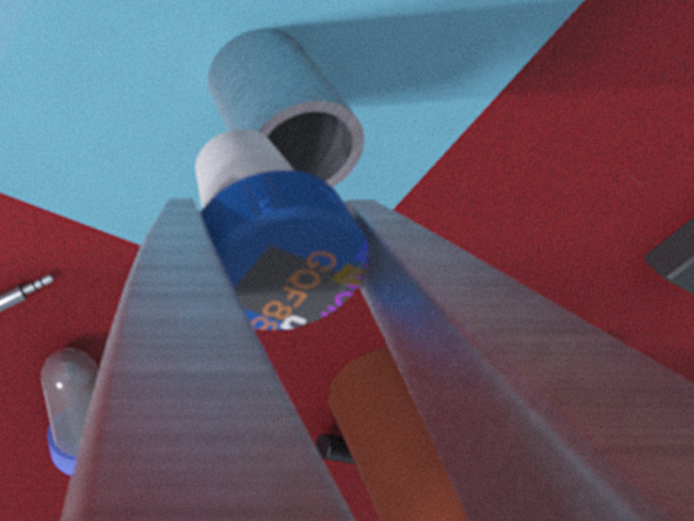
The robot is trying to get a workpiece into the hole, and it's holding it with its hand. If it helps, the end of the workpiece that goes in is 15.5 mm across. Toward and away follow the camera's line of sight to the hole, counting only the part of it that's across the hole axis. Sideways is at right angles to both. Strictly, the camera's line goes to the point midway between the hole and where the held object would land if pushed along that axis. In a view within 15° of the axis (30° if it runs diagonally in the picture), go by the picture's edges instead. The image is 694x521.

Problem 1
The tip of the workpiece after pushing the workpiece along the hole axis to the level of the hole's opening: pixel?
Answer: [223, 138]

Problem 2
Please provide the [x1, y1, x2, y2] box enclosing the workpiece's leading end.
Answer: [196, 129, 274, 194]

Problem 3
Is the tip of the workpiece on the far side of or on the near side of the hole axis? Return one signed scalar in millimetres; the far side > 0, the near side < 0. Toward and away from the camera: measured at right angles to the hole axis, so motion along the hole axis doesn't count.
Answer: -10.3

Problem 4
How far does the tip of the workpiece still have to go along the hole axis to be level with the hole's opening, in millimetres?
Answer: 7.7 mm

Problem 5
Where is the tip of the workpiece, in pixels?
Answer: [235, 162]

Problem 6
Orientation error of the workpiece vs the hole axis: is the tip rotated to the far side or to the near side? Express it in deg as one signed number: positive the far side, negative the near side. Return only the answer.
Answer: -0.7
